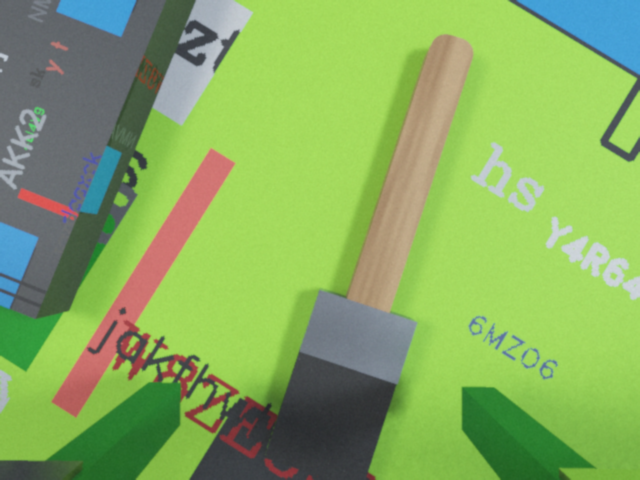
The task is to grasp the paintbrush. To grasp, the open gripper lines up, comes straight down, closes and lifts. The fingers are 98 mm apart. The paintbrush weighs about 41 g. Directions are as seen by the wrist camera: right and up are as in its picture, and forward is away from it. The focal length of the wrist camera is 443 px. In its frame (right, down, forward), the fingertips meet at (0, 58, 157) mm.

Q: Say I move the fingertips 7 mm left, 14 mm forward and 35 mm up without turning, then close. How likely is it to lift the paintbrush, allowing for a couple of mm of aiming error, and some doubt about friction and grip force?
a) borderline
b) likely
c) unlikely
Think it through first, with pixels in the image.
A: Open fingertips: (176, 296) and (430, 299)
Their height above the table: 20 mm
Way in: clear.
Between the pads: nothing. They close 7 mm short of it.
Answer: c
